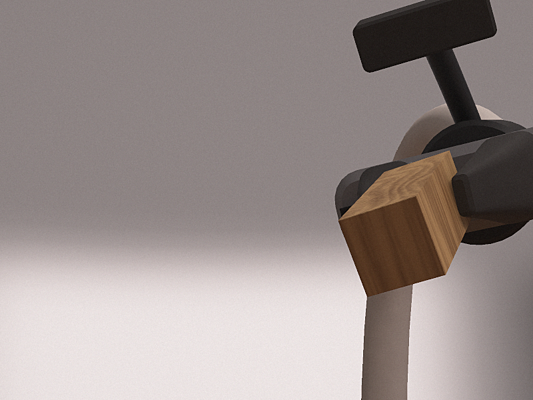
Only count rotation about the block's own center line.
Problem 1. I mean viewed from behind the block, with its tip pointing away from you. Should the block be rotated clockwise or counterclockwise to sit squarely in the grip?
Counterclockwise

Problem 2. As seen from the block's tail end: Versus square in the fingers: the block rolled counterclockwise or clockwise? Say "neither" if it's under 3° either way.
Clockwise

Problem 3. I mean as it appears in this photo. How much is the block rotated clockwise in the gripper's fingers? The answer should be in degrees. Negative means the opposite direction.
-5

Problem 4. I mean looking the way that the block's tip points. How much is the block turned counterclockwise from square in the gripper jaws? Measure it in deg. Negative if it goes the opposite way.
-5
